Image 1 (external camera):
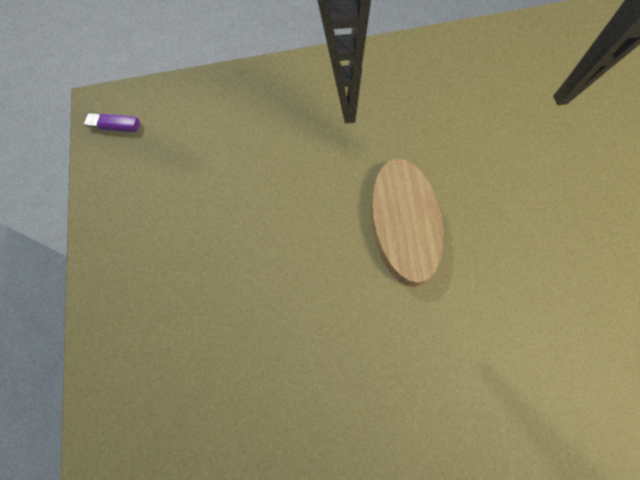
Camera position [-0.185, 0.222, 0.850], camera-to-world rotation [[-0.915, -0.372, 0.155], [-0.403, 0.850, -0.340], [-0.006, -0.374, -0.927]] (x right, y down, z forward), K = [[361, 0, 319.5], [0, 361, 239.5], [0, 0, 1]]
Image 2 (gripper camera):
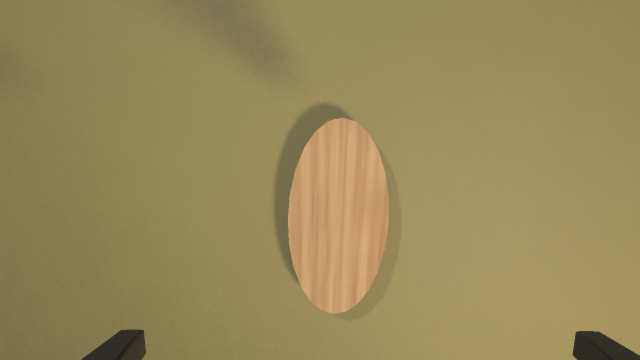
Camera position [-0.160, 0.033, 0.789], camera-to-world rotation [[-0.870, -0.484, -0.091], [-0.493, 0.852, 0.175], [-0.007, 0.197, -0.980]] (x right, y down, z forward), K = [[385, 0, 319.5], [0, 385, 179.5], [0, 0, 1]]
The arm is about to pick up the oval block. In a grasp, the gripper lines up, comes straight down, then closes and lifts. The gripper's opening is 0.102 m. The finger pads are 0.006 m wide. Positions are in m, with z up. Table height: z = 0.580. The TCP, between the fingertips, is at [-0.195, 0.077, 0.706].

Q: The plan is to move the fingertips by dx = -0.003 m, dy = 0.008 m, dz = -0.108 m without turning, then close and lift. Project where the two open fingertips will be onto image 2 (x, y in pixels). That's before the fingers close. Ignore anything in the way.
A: [237, 229] and [434, 229]

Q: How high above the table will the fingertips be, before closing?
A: 0.019 m

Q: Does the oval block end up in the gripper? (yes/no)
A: no

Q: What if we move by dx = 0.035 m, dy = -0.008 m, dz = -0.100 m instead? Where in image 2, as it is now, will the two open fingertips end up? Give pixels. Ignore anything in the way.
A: [179, 170] and [391, 170]

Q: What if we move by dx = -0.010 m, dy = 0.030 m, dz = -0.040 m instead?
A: [186, 350] and [471, 351]
